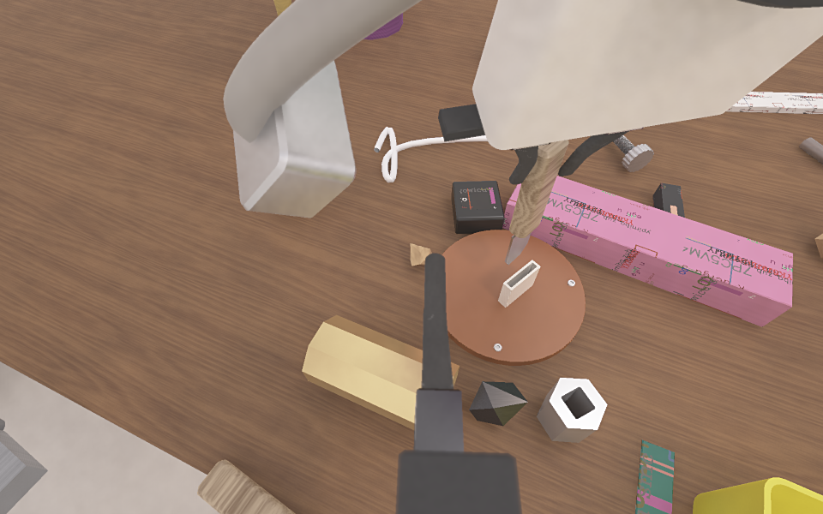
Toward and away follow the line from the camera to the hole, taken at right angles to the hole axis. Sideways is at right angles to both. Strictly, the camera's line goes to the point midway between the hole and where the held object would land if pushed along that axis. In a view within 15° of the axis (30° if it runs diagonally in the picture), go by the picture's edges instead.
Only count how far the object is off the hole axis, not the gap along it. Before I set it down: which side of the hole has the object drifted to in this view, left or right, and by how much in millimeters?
Left, 8.0 millimeters
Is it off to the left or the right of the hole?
left
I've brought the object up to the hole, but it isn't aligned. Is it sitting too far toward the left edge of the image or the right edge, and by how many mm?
The left edge, 8.0 mm
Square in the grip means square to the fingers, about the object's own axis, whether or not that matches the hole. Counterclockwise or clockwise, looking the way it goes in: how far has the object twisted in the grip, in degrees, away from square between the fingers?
counterclockwise, 31.5 degrees
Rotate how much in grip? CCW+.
-31.5°
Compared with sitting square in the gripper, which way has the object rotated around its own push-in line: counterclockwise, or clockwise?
It has rotated counterclockwise, by 31.5 degrees.
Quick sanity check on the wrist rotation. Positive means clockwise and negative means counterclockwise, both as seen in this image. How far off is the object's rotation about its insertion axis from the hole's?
-4.4°
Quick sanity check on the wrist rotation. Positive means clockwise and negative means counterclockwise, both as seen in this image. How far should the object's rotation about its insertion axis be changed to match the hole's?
4.4°
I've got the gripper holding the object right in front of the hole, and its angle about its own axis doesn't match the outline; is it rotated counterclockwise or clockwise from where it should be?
It's rotated 4.4° counterclockwise from where it should be.
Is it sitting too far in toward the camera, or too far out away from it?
Too far out away from it
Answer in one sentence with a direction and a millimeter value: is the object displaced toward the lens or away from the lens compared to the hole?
It is displaced 7.8 mm away from the lens.
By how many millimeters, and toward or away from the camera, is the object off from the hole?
7.8 mm away from the camera.
